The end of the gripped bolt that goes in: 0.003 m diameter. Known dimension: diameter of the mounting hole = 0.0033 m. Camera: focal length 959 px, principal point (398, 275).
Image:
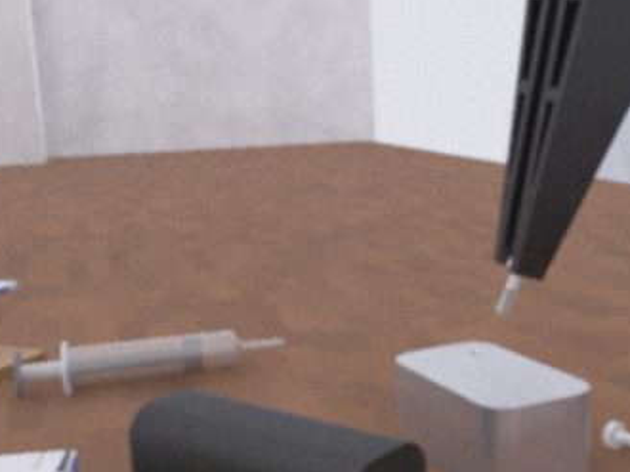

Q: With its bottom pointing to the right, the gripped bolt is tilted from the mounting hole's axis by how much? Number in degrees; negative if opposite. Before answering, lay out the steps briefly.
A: Bottom at (500, 311)
10 mm back along its center line: (514, 281)
If it were straight, that would be at (500, 276)
The difference has a component of 13.4 px to the right
At about 3.59 px/mm, that's 13.4 / 3.59 = 3.7 mm
Its back end leans asin(3.7 / 10) = 22° that way, so its bottom points to the left
=> -22

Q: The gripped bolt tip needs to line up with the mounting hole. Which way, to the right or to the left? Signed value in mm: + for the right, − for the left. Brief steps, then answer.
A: Bottom at (500, 311), mounting hole at (475, 352)
Gap along the axis ≈ 11.1 mm
Pushed straight in, it lands at (501, 349)
Its miss has a component of 25.8 px to the right
Scale that way ≈ 3.53 px/mm
Offset = 25.8 / 3.53 = 7.3 mm
=> -7.3
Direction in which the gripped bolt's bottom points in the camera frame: [-0.32, 0.84, 0.45]
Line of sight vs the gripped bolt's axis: 64 deg
